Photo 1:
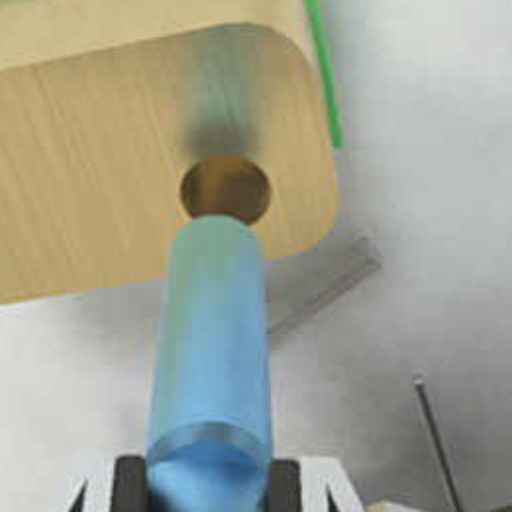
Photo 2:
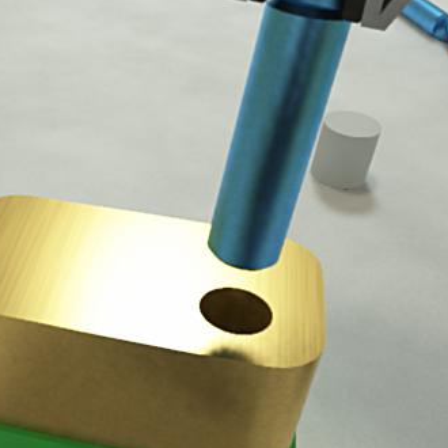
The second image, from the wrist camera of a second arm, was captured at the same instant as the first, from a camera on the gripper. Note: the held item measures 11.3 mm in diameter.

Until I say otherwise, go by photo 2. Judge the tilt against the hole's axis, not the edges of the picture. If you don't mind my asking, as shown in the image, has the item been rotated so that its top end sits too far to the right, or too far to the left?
Its top end sits 2° too far to the right.
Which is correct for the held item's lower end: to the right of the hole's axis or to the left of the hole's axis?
Left
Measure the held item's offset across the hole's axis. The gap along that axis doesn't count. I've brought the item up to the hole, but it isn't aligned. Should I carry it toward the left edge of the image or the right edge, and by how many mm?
The right edge, 1.1 mm
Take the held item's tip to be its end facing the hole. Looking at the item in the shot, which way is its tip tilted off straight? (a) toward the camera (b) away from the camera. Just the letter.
a
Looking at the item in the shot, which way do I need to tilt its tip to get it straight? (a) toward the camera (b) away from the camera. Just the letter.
b
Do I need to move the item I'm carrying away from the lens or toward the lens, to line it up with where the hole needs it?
I need to move it away from the lens.
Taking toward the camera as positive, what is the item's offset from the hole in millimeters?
0.6 mm
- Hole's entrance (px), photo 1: (225, 194)
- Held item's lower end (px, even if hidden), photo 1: (215, 252)
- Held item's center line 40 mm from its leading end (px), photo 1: (208, 488)
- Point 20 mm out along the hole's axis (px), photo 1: (221, 292)
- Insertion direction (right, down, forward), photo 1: [0.01, -0.56, 0.83]
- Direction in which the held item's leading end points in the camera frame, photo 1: [-0.01, -0.44, 0.90]
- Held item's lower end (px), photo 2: (240, 255)
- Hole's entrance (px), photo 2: (235, 310)
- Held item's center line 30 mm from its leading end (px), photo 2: (292, 69)
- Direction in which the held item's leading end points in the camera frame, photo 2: [-0.10, 0.85, 0.52]
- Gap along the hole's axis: 11.5 mm
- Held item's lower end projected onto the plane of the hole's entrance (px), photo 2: (228, 310)
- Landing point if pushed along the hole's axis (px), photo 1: (218, 198)
